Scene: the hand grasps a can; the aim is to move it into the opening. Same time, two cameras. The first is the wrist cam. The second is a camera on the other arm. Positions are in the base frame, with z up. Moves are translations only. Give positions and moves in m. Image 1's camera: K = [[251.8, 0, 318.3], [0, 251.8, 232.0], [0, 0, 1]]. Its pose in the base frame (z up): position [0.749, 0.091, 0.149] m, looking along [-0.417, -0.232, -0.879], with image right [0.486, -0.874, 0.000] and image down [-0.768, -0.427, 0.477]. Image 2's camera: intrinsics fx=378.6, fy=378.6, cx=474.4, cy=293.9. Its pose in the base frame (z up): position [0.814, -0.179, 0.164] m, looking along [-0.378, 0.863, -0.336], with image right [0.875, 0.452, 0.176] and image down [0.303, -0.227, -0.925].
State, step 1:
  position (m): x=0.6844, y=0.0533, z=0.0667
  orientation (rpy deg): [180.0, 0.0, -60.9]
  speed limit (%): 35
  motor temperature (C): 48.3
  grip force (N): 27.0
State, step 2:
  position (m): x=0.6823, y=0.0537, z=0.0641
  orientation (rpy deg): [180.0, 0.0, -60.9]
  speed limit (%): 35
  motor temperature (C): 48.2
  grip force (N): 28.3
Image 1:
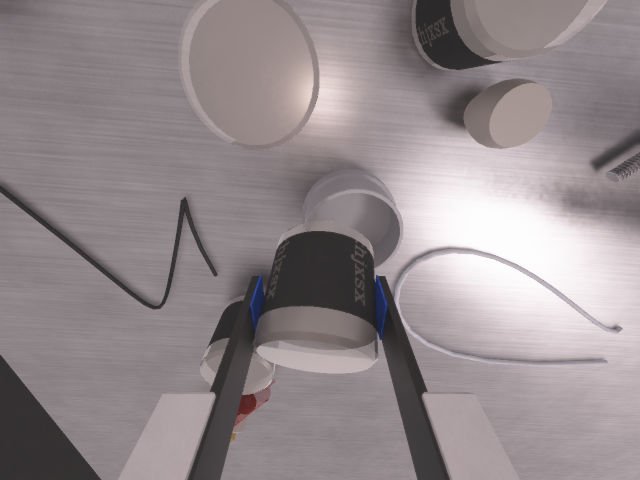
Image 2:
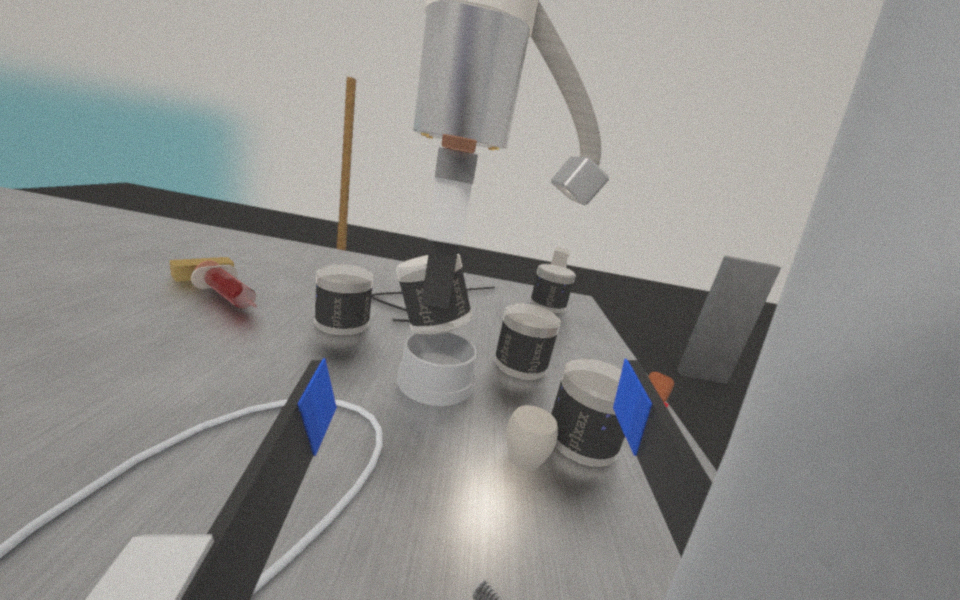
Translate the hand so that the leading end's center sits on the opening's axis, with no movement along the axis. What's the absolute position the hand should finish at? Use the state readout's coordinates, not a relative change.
x=0.6912, y=0.0410, z=0.0641

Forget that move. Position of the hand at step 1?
x=0.6844, y=0.0533, z=0.0667
